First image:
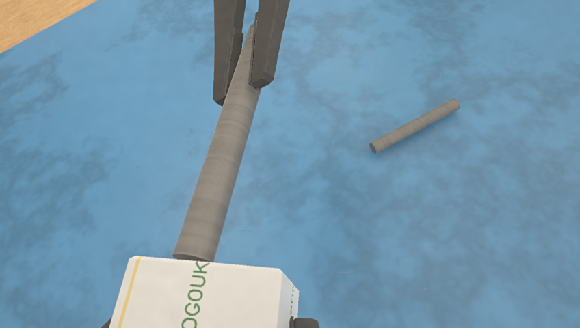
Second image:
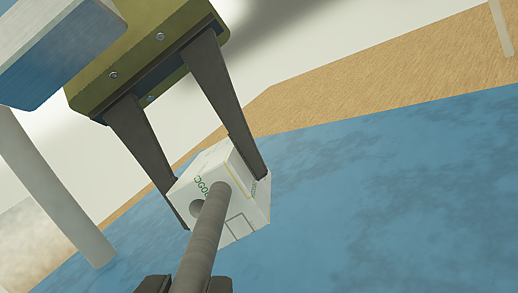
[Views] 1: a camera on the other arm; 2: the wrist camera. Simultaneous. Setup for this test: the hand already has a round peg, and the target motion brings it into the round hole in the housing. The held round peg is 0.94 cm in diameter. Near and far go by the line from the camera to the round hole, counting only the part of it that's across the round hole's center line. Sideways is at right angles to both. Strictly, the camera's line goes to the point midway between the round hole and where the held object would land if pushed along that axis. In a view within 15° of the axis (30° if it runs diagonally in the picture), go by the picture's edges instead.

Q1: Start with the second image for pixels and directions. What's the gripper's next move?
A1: Swing the round peg's rear end 3° left and 6° to the near side, pivoting on its tip. Shift the round peg 5 mm left and 12 mm to the far side. Then slide it straight in.
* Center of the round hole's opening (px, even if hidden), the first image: [249, 273]
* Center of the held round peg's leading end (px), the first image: [192, 260]
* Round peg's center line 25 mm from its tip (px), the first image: [221, 166]
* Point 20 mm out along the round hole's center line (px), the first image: [261, 191]
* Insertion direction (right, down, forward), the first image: [-0.10, 0.89, -0.43]
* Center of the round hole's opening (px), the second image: [199, 209]
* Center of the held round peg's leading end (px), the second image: [220, 191]
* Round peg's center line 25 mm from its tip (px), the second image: [208, 227]
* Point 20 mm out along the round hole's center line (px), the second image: [187, 233]
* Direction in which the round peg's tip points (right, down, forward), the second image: [0.06, -0.34, 0.94]
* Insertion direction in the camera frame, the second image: [0.06, -0.24, 0.97]
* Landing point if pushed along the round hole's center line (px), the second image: [221, 189]
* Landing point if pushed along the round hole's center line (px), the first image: [191, 266]
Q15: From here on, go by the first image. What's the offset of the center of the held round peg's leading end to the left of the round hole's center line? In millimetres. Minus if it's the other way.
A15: +13
